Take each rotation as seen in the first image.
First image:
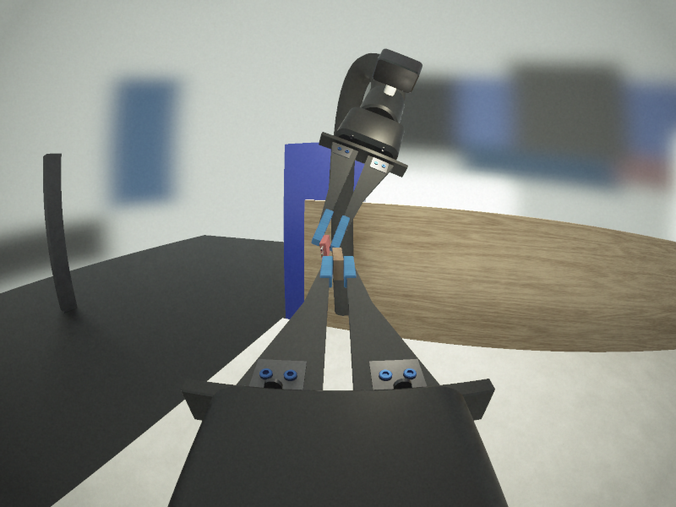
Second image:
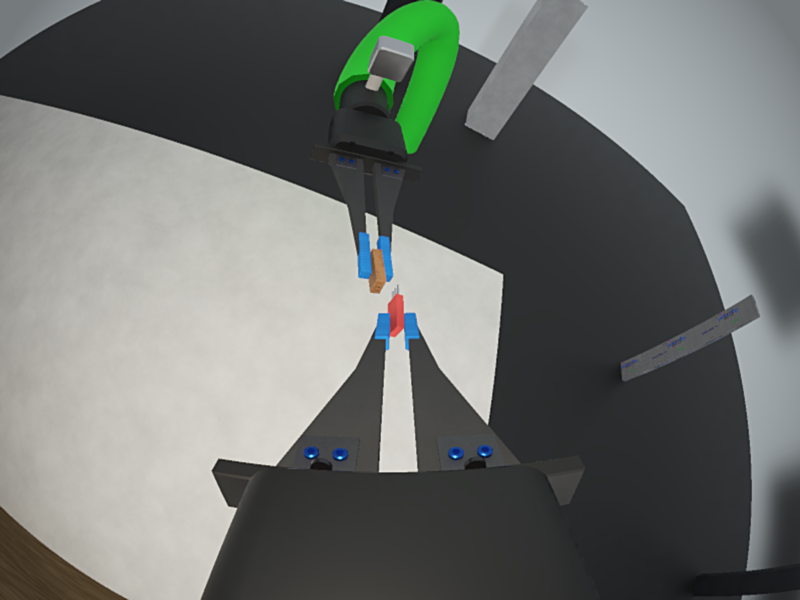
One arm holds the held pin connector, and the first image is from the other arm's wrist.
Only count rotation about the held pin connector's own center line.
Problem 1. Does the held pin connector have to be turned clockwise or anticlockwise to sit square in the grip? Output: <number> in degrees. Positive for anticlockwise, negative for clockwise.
-27
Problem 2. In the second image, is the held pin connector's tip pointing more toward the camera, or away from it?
Away
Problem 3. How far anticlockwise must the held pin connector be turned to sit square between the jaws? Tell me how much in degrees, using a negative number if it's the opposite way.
-27
